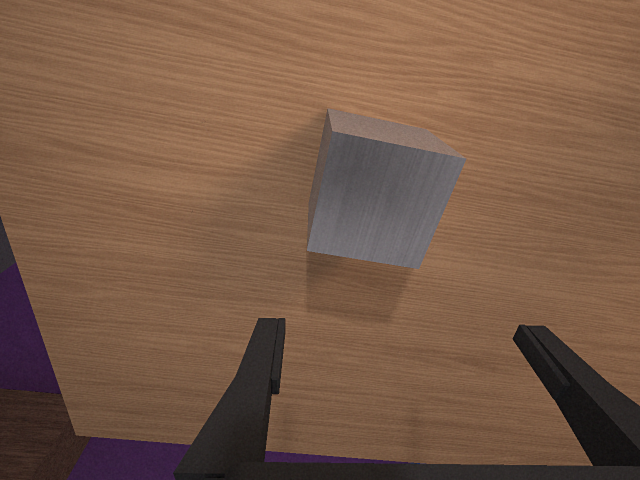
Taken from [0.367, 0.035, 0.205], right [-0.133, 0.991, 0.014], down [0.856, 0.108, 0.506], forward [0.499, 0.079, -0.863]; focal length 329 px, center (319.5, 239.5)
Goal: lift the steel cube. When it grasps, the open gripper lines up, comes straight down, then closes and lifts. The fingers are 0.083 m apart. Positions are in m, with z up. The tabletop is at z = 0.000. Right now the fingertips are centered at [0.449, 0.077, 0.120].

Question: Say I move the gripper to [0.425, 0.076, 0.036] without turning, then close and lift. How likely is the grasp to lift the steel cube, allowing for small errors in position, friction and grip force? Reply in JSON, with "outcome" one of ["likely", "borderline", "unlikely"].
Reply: {"outcome": "borderline"}

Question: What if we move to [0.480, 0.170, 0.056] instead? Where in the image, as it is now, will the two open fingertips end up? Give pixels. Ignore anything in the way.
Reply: [447, 296] and [583, 300]

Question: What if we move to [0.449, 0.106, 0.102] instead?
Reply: [359, 298] and [556, 304]

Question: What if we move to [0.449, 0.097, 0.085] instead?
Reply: [336, 271] and [516, 278]

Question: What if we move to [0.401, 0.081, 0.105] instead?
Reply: [314, 183] and [565, 194]
